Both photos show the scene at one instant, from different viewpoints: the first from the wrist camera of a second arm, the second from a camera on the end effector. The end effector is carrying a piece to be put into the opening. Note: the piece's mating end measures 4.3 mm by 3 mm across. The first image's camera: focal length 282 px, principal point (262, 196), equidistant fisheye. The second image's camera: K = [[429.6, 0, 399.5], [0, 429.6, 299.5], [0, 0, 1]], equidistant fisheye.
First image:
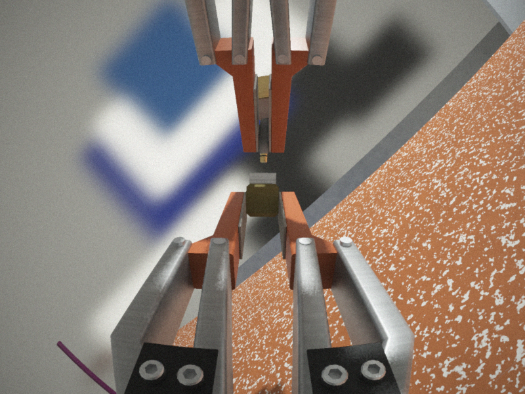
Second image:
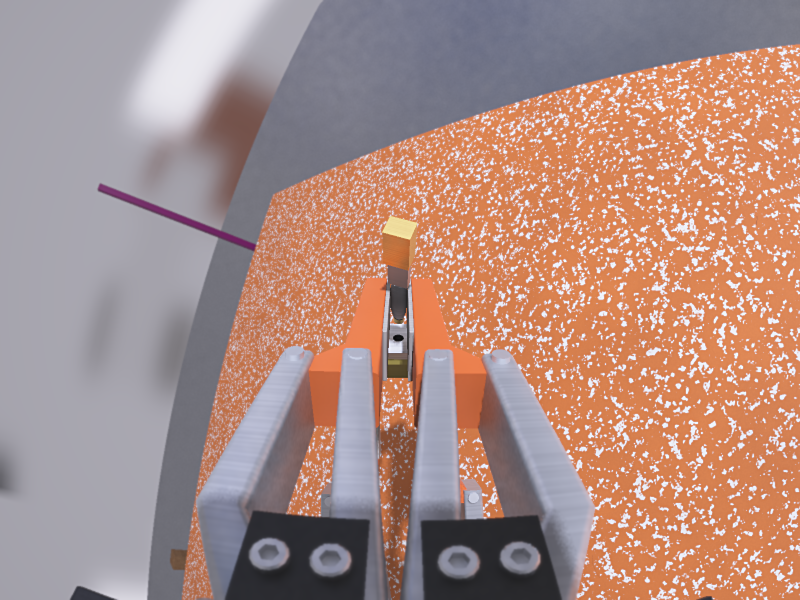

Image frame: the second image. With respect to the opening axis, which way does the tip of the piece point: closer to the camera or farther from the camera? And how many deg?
Farther, 1 degree
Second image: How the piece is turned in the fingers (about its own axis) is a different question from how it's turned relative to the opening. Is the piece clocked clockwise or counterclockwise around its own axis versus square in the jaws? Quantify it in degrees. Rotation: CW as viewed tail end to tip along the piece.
Clockwise, 18 degrees
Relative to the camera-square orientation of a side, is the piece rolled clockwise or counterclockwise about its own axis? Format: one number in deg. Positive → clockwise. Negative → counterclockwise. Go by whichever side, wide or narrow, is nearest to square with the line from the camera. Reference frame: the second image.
18
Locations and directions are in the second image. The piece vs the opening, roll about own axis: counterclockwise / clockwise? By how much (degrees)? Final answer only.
Clockwise, 18 degrees
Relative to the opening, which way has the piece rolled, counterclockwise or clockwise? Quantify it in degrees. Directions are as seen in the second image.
Clockwise, 18 degrees
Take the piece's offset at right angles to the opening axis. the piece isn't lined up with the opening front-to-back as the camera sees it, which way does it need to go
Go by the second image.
forward, toward the camera
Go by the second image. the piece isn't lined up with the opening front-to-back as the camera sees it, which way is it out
back, away from the camera
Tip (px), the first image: (263, 162)
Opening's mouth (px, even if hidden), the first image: (263, 174)
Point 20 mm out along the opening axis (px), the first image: (263, 140)
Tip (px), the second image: (398, 320)
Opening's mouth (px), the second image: (398, 338)
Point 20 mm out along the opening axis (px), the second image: (398, 312)
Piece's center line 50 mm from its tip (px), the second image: (399, 236)
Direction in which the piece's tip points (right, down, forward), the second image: [-0.01, 0.54, 0.84]
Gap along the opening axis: 7.7 mm
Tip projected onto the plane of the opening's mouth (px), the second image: (398, 330)
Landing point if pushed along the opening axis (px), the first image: (263, 175)
